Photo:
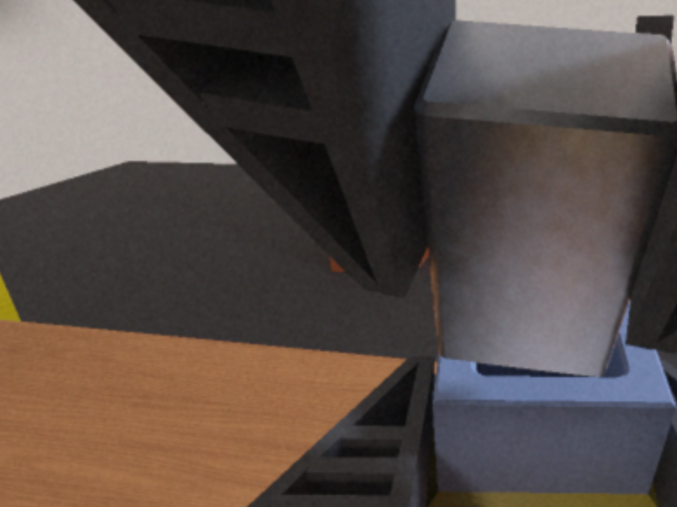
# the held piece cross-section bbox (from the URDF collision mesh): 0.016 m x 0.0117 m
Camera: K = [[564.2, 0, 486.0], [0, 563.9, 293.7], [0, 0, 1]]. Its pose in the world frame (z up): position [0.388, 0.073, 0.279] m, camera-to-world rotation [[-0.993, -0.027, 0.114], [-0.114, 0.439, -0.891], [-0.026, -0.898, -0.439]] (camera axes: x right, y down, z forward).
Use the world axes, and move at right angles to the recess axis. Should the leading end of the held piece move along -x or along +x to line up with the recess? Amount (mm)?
-x, 3 mm
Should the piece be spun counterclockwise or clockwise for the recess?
Counterclockwise
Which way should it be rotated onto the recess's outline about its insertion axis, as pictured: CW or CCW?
CCW
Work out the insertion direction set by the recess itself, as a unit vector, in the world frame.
[0.06, -0.19, -0.98]
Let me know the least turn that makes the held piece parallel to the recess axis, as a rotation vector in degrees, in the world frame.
[13, 1, 1]
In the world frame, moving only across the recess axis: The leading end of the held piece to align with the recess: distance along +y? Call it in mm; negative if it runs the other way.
-7
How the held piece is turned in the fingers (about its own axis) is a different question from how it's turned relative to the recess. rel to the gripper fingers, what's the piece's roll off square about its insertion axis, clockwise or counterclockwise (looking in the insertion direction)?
counterclockwise
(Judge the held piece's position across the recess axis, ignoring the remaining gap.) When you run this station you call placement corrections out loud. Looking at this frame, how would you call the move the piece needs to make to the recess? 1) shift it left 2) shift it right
2
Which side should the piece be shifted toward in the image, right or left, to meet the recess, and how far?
Right, 2 mm
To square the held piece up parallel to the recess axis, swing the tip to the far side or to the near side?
Near side
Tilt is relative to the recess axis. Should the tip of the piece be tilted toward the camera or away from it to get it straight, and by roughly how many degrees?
Toward the camera, 13°
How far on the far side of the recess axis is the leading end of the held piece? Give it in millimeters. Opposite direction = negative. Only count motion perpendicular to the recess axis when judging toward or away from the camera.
-7
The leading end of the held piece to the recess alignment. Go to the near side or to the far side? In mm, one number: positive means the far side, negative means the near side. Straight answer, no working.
7
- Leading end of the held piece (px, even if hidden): [525, 322]
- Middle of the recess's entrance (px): [546, 336]
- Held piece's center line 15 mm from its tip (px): [537, 210]
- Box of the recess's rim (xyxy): [475, 303, 627, 374]
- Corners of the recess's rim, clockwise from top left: [476, 303], [608, 304], [627, 374], [475, 372]
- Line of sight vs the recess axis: 49°
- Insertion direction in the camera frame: [-0.02, 0.80, 0.60]
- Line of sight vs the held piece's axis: 37°
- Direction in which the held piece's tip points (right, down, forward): [-0.01, 0.64, 0.77]
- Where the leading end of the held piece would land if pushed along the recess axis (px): [521, 374]
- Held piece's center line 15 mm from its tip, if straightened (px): [536, 186]
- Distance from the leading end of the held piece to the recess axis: 7 mm
